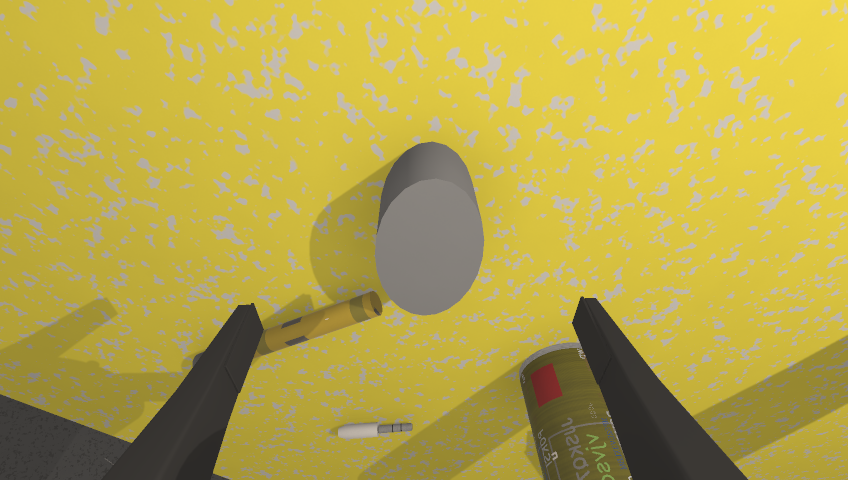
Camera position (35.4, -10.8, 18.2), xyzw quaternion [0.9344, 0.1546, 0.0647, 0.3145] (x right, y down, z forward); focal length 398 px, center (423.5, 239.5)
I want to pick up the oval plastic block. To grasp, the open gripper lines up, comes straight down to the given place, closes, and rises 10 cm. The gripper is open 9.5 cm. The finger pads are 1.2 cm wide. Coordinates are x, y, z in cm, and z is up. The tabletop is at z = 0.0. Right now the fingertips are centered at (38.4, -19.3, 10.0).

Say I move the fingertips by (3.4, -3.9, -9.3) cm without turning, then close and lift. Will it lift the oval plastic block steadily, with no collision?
Yes.
